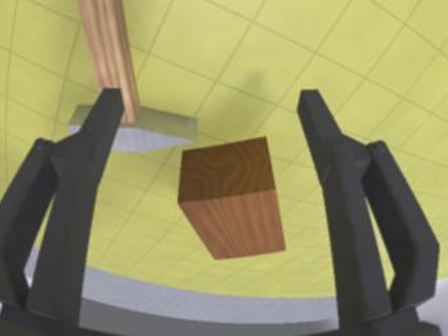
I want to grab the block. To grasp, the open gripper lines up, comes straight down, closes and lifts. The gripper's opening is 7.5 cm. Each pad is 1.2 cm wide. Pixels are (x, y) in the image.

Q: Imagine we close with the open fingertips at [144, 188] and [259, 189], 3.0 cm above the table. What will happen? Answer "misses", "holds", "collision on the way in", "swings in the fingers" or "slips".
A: collision on the way in
